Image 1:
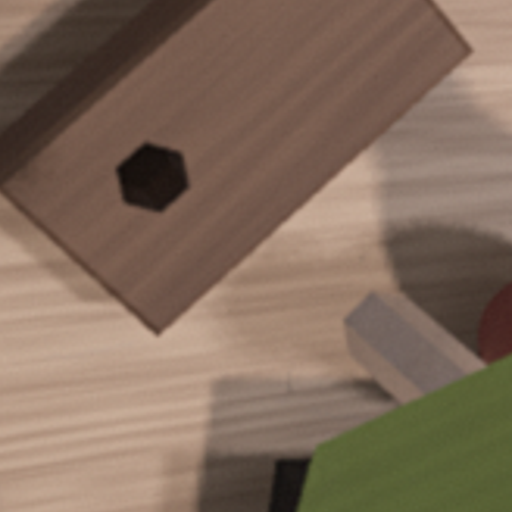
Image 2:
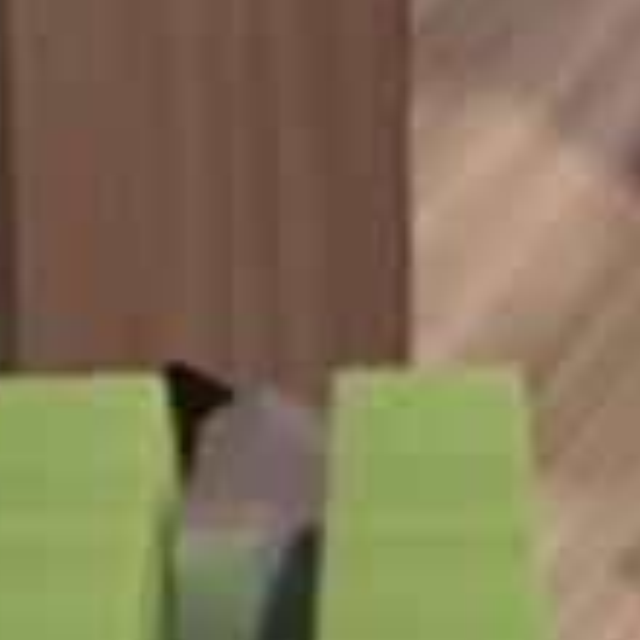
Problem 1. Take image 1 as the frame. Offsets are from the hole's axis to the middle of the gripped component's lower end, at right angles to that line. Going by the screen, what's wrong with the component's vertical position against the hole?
It's low

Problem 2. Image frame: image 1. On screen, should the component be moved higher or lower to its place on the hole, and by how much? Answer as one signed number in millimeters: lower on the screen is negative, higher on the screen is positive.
+3.8 mm

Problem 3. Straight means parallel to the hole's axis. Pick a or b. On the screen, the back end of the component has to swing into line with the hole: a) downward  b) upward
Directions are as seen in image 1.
b

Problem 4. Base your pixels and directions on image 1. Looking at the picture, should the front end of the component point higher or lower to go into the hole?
lower

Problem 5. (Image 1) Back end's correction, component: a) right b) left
b

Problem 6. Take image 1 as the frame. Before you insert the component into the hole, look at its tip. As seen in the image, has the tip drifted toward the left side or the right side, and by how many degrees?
The left side, 5 degrees

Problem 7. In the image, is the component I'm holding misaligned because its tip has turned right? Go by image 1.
No

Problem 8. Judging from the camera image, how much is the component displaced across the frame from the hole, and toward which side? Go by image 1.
10.2 mm toward the right

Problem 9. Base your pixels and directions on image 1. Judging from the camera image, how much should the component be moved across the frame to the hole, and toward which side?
10.2 mm toward the left

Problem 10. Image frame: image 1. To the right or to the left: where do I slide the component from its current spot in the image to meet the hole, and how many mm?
To the left, 10.2 mm
